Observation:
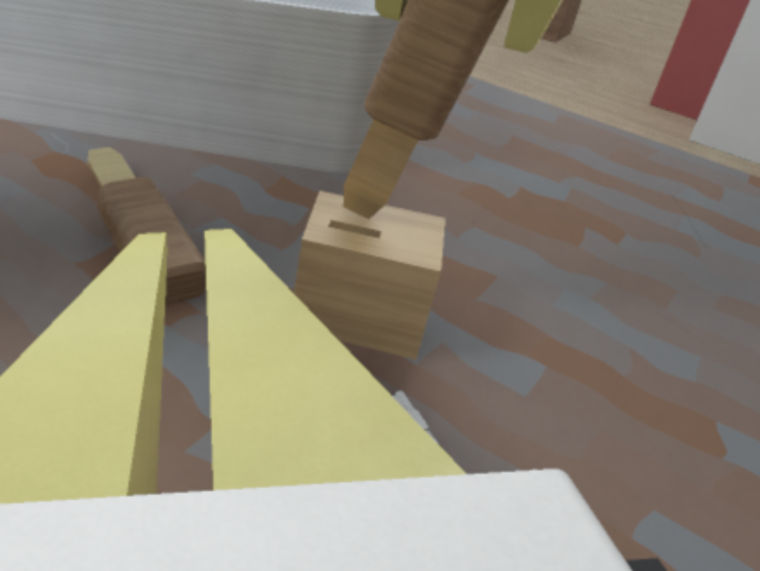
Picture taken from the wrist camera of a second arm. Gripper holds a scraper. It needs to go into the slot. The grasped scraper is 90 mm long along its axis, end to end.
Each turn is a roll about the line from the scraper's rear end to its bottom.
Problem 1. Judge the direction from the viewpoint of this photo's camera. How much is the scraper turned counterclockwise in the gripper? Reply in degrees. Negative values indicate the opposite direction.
8

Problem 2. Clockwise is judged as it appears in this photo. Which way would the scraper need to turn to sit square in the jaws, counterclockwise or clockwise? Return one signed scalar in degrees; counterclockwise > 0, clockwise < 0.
-8

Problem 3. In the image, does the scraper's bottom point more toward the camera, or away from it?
away
